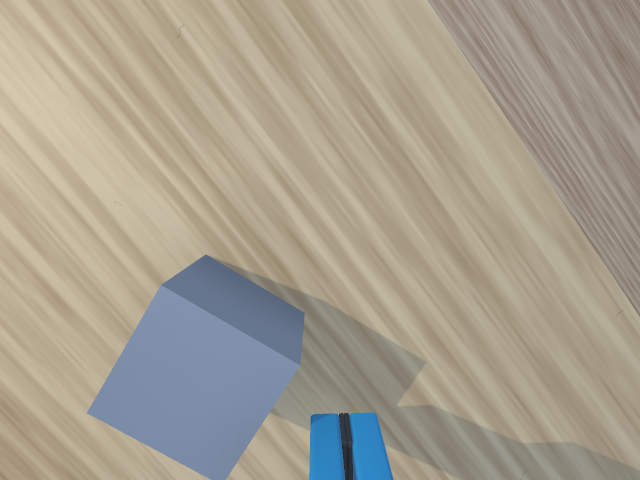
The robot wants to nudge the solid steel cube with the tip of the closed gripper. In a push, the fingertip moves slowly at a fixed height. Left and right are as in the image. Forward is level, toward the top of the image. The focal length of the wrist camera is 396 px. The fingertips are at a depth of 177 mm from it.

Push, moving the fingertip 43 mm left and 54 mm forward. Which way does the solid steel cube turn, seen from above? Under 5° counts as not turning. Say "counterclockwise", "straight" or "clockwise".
counterclockwise
